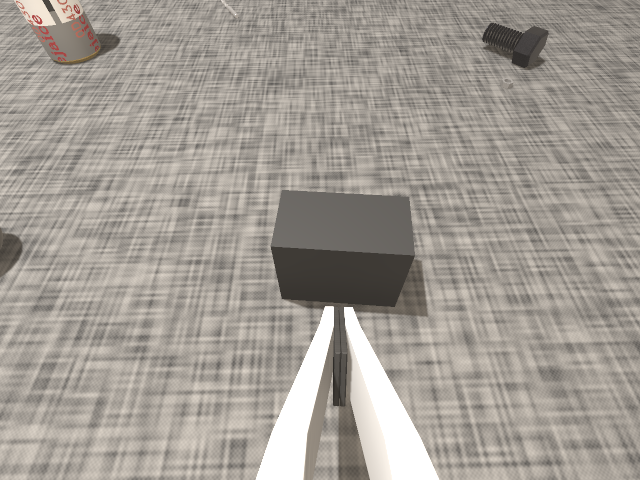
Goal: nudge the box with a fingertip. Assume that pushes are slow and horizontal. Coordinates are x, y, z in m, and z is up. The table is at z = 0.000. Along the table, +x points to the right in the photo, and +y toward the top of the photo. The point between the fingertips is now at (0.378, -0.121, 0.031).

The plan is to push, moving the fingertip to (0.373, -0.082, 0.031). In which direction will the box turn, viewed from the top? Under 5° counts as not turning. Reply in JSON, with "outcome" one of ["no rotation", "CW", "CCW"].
{"outcome": "CW"}
